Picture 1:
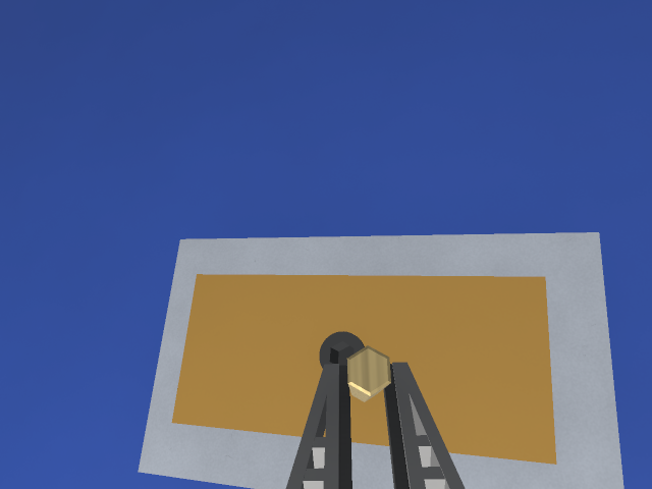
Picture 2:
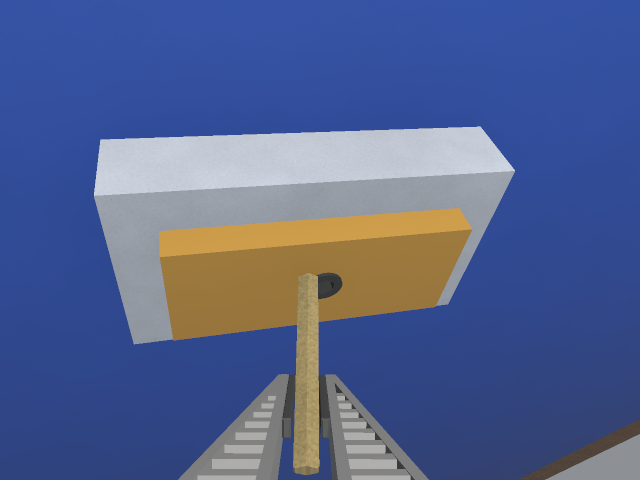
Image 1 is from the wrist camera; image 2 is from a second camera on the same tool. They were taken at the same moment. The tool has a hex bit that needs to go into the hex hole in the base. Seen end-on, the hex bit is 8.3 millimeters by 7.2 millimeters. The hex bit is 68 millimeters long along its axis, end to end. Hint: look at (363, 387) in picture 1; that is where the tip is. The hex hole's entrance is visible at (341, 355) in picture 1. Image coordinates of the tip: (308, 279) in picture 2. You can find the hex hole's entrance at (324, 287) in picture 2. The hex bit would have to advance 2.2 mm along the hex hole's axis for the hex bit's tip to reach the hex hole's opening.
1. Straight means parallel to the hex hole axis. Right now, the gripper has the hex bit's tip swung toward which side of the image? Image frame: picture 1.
Left

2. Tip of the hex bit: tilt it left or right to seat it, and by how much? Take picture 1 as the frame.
Right by 13°

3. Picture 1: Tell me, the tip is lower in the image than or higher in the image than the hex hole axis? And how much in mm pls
9.9 mm lower

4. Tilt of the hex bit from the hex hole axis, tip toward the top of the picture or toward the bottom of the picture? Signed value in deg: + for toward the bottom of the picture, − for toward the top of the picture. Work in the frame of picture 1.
-1

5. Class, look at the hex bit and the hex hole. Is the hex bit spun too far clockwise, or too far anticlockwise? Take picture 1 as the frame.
anticlockwise

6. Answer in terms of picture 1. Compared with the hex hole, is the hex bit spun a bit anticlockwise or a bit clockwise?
anticlockwise

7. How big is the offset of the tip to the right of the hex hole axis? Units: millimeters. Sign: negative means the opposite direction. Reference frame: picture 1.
7.1

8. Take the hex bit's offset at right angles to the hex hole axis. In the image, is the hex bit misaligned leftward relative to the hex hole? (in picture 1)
No
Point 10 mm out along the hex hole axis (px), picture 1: (333, 351)
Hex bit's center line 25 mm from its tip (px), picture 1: (365, 383)
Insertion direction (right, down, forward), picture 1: [0.28, 0.33, 0.90]
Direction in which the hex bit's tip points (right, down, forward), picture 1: [0.07, 0.32, 0.94]
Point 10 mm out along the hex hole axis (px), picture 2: (330, 308)
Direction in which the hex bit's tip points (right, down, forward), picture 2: [0.00, -0.71, 0.70]
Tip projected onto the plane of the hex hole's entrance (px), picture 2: (307, 274)
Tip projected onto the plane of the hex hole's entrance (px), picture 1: (365, 388)

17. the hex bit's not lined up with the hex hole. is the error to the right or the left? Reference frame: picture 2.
to the left

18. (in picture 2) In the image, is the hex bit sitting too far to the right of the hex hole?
No
